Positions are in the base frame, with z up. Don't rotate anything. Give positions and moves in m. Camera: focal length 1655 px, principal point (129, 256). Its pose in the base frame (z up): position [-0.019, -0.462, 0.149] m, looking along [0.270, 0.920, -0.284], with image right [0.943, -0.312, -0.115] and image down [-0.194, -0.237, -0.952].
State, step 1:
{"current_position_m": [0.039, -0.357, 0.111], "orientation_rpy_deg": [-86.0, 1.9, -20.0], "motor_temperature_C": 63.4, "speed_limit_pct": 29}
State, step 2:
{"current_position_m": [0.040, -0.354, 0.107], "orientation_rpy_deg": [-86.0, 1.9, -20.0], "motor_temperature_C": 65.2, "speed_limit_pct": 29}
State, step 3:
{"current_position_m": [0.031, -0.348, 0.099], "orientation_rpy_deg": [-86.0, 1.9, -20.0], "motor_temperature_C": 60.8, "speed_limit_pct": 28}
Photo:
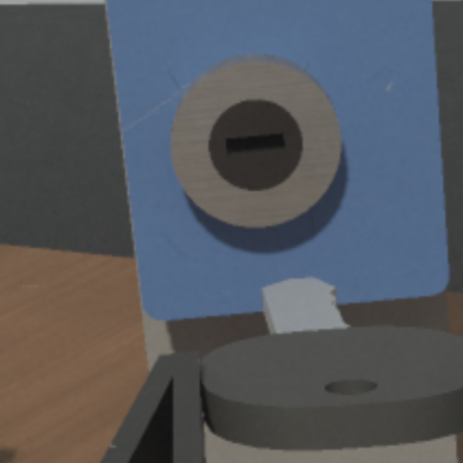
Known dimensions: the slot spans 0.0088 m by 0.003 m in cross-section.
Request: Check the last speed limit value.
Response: 28%
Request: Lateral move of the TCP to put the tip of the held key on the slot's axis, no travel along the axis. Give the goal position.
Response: [0.028, -0.347, 0.094]
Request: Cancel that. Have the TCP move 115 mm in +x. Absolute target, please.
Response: [0.146, -0.348, 0.099]
